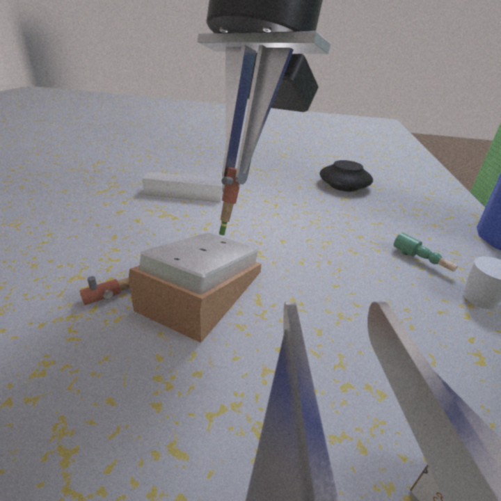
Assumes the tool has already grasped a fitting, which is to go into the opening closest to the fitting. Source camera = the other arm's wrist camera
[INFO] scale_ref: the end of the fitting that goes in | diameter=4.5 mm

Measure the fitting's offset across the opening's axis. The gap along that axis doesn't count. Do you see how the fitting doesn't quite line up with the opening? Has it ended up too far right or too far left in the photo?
It's ended up too far left.
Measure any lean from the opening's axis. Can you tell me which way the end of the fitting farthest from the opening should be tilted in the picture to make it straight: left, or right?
Left
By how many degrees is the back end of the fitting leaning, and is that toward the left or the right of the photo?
2°, toward the right.
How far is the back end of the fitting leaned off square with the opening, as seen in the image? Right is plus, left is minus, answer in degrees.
2°
